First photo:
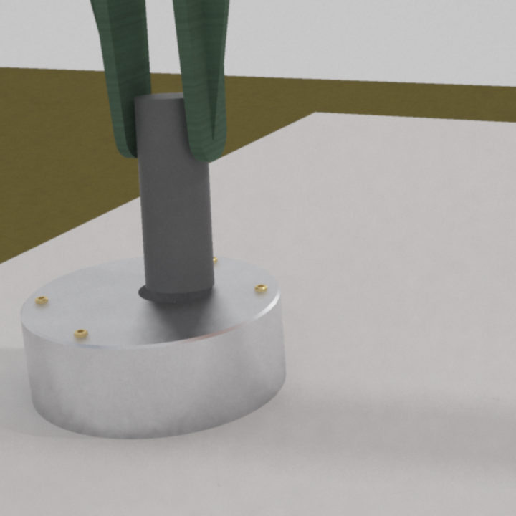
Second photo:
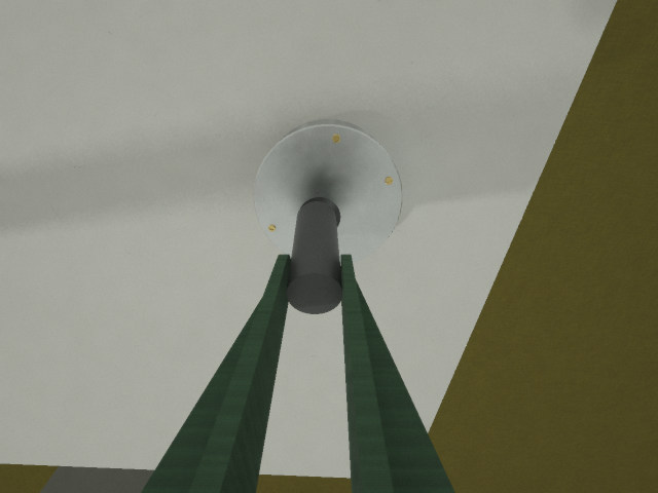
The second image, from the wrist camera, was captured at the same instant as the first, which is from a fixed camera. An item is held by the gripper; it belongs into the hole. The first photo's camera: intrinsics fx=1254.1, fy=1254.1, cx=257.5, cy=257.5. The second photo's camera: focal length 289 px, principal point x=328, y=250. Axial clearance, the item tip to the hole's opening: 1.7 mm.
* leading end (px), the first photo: x=180, y=284
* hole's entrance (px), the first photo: x=175, y=289
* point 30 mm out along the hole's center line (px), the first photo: x=168, y=215
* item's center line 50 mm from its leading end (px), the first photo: x=173, y=157
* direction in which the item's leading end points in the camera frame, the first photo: [0.04, 0.98, 0.21]
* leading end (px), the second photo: x=316, y=219
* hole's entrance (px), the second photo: x=319, y=217
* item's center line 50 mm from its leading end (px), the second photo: x=315, y=264
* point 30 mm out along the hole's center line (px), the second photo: x=318, y=236
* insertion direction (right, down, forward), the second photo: [0.00, -0.48, 0.88]
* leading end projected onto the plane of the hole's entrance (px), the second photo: x=316, y=218
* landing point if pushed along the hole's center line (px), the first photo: x=180, y=289

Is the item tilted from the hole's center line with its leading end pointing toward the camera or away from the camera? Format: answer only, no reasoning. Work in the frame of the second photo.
toward

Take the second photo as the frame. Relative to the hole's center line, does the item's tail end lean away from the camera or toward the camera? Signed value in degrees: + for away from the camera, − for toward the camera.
6.4

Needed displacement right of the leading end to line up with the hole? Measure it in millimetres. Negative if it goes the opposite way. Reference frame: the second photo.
1.9

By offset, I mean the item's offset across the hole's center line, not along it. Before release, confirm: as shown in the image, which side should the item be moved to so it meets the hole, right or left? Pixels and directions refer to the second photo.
Right

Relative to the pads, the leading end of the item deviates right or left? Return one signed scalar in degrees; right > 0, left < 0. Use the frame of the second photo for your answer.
-1.3

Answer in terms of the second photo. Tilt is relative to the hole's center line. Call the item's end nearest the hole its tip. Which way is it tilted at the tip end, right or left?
left

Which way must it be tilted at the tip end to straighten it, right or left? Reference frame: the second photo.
right
